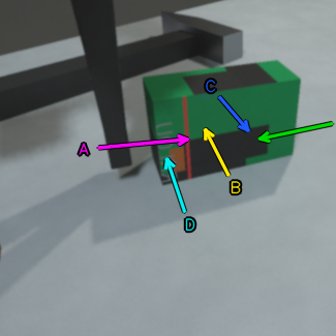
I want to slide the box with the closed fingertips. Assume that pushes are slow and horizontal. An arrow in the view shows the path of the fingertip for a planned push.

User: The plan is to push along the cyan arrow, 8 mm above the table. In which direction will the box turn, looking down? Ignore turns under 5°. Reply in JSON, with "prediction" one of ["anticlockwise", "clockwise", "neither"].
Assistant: {"prediction": "clockwise"}

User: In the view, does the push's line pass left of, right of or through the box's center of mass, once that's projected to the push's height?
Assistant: Left of it

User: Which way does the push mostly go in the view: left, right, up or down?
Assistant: up

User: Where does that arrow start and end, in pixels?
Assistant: From [184, 211] to [167, 159]
